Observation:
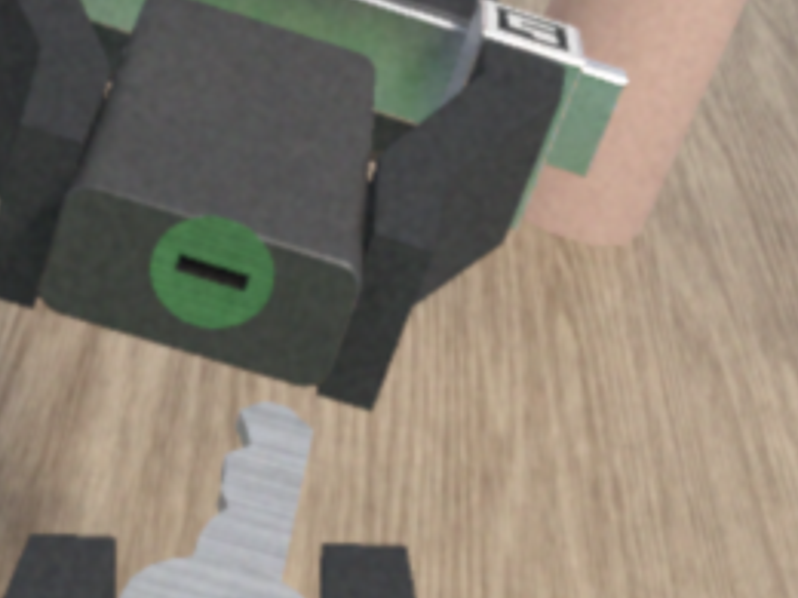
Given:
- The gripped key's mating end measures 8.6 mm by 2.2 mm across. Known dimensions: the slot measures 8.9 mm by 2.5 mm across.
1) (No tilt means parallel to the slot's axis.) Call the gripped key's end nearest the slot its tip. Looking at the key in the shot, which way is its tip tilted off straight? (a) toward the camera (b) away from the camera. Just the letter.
a
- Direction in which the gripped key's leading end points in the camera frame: [0.10, -0.49, 0.86]
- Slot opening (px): [212, 272]
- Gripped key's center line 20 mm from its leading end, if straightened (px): [260, 513]
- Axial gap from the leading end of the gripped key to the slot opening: 27.7 mm
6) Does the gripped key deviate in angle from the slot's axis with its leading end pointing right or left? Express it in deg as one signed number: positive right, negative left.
3
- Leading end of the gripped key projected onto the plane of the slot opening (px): [290, 297]
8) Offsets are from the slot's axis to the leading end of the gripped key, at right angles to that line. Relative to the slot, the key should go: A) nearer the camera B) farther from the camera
A
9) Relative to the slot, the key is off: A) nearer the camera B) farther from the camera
B
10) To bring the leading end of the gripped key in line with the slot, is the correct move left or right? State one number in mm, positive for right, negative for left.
-9.7
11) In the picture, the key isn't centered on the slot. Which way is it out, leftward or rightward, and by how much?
Rightward, 9.7 mm
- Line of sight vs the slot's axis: 26°
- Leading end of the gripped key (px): [274, 412]
